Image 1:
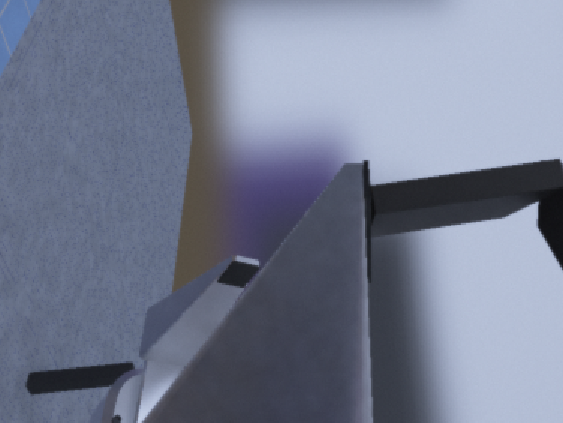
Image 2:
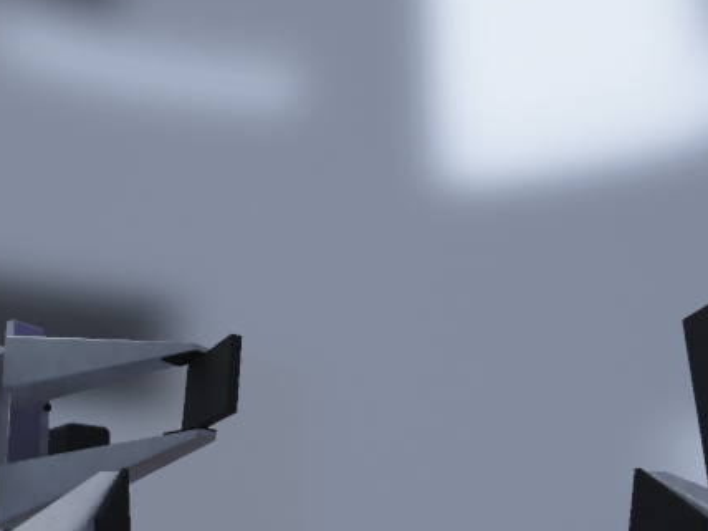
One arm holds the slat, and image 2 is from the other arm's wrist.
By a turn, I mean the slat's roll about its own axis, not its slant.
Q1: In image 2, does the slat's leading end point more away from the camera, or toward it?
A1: toward
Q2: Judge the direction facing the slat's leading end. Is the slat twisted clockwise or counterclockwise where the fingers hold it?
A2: clockwise
